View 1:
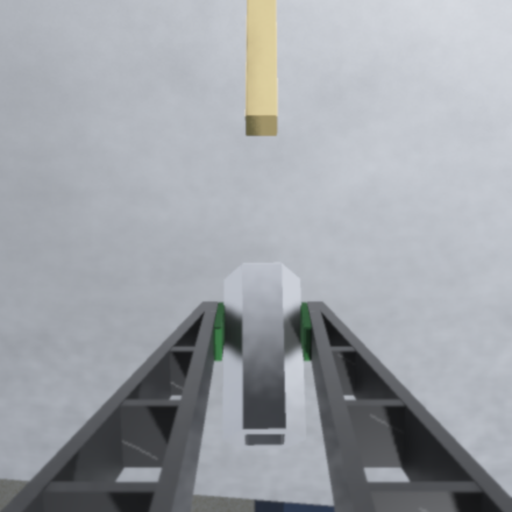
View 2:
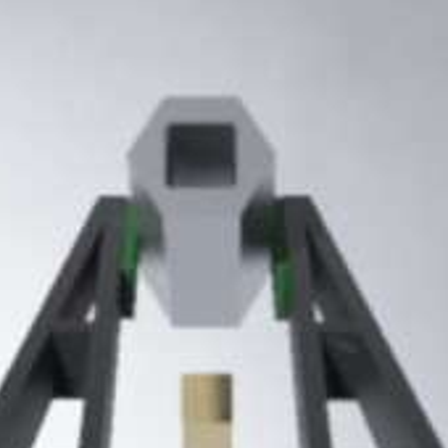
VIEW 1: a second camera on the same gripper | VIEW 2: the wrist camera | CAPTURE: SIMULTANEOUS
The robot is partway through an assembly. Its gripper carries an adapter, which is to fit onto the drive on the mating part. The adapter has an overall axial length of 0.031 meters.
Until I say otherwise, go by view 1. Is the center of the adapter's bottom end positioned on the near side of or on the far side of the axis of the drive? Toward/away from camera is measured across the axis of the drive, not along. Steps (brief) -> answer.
View 1: leading end at (262, 277), drive at (261, 126)
View 2: leading end at (205, 274), drive at (206, 397)
Let g be the gap along the axis, d the offset away from view 1's camera, and s the offset to the right in view 1
s ≈ 0.1 mm
In view 1 it looks 27.5 mm out along the axis: 0.77 g + 0.64 d = 27.5
In view 2 it looks 13.0 mm out along the axis: 0.28 g + 0.96 d = 13.0
Solving: g = 32.3 mm, d = 4.1 mm
=> far side
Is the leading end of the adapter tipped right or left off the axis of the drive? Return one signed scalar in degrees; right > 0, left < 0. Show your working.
Leading end at (262, 277)
30 mm back along its center line: (264, 434)
If it were straight, that would be at (261, 433)
The difference has a component of 2.5 px right
At about 5.9 px/mm, that's 2.5 / 5.9 = 0.4 mm
Its rear end leans asin(0.4 / 30) = 1° that way, so its leading end points left
=> -1
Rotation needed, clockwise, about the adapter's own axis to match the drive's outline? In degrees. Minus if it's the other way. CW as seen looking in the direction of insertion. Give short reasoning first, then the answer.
Across its leading end, its midline runs from (226, 278) to (297, 277)
Matched to the drive, that would run from (226, 278) to (297, 277)
So it's rolled about 0°
=> 0
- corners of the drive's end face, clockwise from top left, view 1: (245, 115), (277, 115), (277, 136), (245, 136)
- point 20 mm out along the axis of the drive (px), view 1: (261, 210)
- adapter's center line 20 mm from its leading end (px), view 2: (202, 201)
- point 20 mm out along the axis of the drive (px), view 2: (207, 347)
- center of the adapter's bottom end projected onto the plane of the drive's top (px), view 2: (205, 362)
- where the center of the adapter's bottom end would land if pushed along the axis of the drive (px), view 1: (262, 140)
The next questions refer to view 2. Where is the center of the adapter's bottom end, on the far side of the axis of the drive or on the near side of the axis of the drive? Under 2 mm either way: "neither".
far side
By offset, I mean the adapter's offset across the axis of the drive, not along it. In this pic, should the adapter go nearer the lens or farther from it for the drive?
Nearer
